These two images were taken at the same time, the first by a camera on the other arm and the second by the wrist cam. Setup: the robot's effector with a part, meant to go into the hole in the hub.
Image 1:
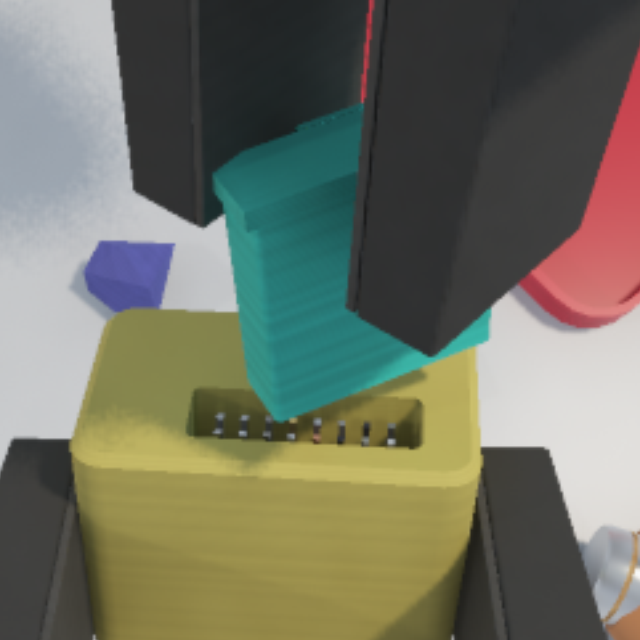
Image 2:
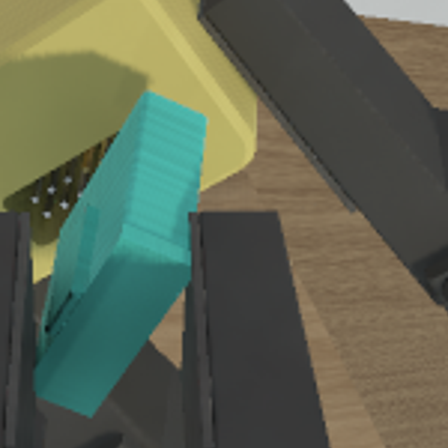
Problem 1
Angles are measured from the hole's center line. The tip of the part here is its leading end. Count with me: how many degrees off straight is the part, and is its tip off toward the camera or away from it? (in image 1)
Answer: 4.9 degrees, away from the camera.
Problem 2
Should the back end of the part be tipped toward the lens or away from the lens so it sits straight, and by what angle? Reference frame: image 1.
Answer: Away from the lens, 4.9°
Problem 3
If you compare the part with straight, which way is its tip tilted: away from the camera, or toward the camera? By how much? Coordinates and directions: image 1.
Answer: Away from the camera, 4.9 degrees
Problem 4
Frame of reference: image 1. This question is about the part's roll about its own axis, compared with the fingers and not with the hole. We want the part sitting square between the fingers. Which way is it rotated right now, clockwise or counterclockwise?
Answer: Right now it's rotated clockwise, by 24.8°.
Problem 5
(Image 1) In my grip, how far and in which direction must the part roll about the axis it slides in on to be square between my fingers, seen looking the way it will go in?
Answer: 24.8° counterclockwise
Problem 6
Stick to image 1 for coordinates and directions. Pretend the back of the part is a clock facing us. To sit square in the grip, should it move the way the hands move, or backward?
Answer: It should move backward, 24.8°.
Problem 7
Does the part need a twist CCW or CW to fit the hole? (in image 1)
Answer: It needs a 29.0° twist CW.
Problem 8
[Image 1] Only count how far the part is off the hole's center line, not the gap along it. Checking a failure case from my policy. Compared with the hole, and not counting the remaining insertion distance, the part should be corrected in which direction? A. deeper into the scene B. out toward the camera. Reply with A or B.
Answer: B
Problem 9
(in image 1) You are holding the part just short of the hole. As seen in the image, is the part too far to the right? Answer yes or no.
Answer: Yes
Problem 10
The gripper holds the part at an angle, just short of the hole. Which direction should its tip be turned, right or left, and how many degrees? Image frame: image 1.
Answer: Left, 5.6 degrees
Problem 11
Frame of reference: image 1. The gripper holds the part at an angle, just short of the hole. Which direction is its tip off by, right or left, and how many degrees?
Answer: Right, 5.6 degrees
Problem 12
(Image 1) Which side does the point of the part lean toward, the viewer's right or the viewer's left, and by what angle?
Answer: The viewer's right, 5.6°
